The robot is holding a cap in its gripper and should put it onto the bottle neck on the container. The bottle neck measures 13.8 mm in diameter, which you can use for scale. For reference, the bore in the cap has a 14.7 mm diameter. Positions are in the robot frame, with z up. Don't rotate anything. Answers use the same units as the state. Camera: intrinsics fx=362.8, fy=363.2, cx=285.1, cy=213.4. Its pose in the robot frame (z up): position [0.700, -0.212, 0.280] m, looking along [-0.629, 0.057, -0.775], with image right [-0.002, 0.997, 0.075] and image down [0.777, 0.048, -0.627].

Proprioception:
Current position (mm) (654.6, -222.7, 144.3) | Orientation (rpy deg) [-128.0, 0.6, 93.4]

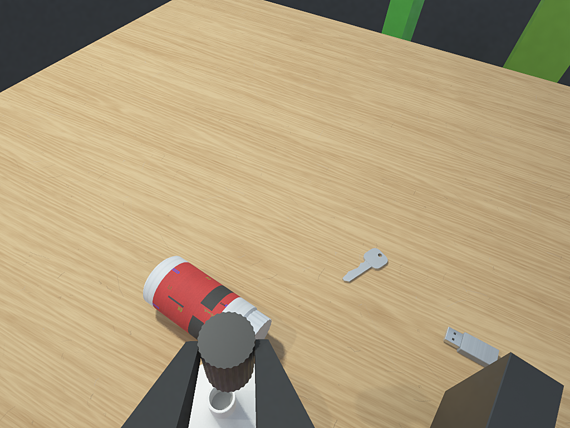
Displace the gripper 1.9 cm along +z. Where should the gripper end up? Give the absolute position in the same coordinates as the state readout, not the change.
(654.6, -222.7, 163.3)
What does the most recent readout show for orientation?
[-128.0, 0.6, 93.4]
